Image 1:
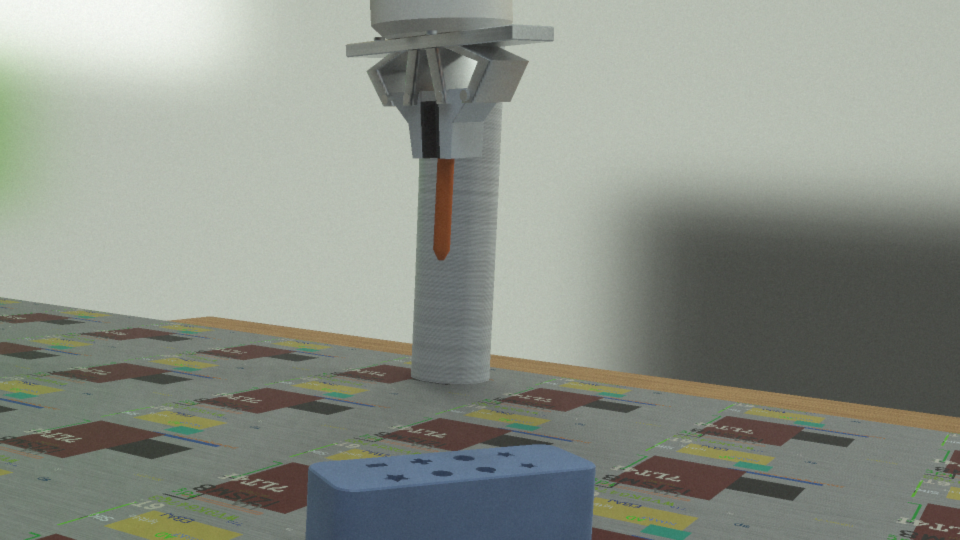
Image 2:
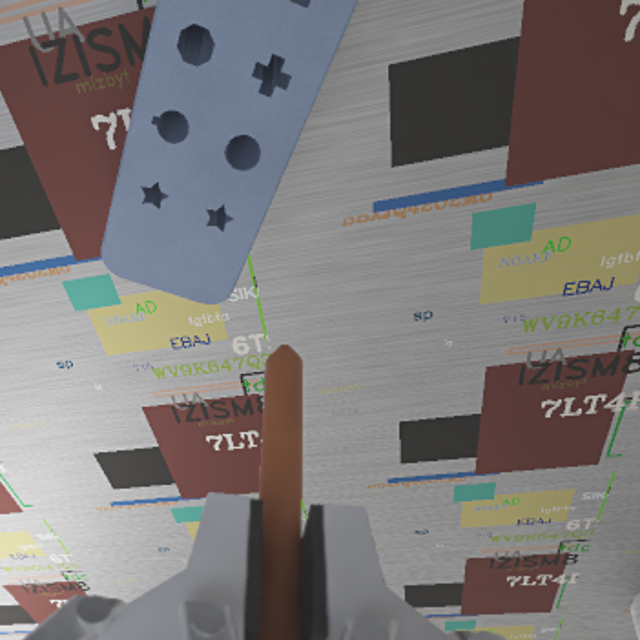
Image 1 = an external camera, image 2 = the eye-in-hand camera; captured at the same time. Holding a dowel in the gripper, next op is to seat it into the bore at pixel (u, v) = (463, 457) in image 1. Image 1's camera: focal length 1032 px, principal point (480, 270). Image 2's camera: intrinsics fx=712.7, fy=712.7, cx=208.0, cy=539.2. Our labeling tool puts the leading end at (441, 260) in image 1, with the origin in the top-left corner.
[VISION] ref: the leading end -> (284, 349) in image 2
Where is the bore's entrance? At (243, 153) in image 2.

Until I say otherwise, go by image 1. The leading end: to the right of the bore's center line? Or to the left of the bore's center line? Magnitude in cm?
left, 1.4 cm
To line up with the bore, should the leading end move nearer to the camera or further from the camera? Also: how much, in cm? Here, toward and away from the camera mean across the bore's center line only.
nearer, 0.3 cm
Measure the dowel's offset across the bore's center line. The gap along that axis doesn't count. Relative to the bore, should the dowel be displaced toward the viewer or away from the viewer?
Toward the viewer
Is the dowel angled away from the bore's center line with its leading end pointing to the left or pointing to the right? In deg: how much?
0°
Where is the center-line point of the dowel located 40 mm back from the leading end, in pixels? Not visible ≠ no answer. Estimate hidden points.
(445, 169)
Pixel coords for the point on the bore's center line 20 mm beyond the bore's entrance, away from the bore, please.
(466, 413)
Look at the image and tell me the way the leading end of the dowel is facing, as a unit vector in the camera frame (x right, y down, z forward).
[-0.05, 1.00, 0.07]
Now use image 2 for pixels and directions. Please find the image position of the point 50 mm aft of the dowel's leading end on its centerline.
(278, 560)
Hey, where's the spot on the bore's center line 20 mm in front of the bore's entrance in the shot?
(239, 194)
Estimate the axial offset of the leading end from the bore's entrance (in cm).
8.7 cm
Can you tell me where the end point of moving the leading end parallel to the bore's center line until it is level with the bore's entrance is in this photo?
(290, 126)
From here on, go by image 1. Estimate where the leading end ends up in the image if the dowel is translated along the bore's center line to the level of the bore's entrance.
(431, 454)
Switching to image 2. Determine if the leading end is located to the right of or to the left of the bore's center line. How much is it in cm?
right, 1.3 cm
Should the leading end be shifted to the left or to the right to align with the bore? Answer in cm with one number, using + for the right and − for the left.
-1.3
